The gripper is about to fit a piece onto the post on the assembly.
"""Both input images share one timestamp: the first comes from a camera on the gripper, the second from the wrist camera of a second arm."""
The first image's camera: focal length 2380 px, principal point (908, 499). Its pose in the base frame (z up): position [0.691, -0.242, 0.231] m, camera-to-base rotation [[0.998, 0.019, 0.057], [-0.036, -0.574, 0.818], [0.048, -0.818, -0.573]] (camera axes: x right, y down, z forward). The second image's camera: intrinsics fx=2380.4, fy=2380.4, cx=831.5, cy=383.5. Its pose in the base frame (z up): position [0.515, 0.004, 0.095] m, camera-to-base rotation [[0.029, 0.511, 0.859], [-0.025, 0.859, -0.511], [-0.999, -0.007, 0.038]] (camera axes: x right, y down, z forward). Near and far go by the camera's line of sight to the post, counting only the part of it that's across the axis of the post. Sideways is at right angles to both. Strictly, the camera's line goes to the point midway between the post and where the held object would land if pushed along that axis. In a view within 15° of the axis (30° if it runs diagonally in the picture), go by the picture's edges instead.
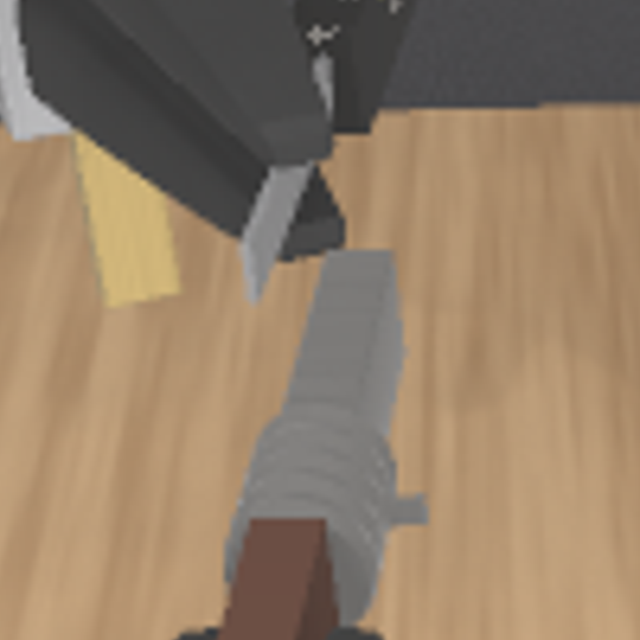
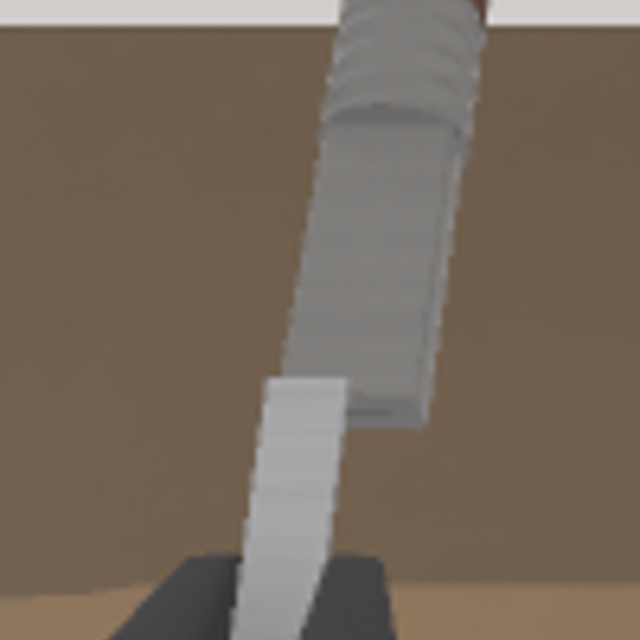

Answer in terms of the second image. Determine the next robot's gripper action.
Move the piece 3.2 mm left and 9.0 mm to the near side. Then guide it straight on.

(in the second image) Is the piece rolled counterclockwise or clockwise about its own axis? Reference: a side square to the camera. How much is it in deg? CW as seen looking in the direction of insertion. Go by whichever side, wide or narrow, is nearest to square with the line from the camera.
clockwise, 14 degrees

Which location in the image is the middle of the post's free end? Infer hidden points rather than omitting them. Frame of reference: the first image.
(249, 273)

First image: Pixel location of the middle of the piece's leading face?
(366, 302)

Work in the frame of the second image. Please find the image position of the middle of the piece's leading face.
(352, 412)

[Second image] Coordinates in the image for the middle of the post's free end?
(308, 379)

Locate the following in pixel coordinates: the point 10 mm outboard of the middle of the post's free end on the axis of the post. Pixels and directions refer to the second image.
(325, 254)

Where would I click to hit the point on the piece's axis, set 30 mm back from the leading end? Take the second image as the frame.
(403, 81)

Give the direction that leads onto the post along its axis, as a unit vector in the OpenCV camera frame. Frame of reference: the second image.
[0.00, 0.86, -0.51]

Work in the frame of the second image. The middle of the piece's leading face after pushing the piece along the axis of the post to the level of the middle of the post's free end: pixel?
(348, 449)

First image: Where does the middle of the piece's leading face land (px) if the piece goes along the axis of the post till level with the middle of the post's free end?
(372, 284)
